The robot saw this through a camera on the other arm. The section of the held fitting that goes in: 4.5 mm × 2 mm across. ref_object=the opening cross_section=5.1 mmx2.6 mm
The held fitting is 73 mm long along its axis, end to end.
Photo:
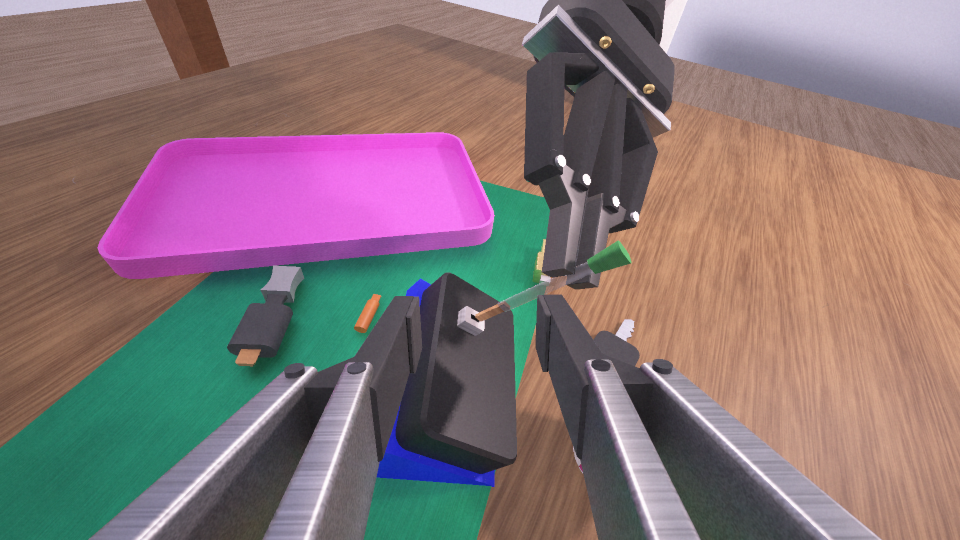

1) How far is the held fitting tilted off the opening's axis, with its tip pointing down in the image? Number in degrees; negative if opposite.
-8
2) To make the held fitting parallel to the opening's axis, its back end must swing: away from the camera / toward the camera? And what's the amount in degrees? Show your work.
If it were straight, the held fitting would be seen about 52° from end-on
It's seen about 56° from end-on
Its back end leans 56 - 52 = 4° away from the camera, so its tip points toward the camera
Answer: toward, 4°
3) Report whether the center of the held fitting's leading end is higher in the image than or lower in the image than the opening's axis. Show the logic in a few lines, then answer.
Tip at (478, 318), opening at (475, 318)
Gap along the axis ≈ 0.9 mm
Pushed straight in, it lands at (476, 318)
Its miss has a component of 1.6 px down in the image
Scale that way ≈ 2.11 px/mm
Offset = 1.6 / 2.11 = 0.8 mm
Answer: lower
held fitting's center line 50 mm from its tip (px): (571, 276)
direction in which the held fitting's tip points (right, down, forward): [-0.76, 0.41, 0.51]
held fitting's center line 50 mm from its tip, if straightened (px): (558, 262)
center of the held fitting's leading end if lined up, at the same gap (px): (476, 317)
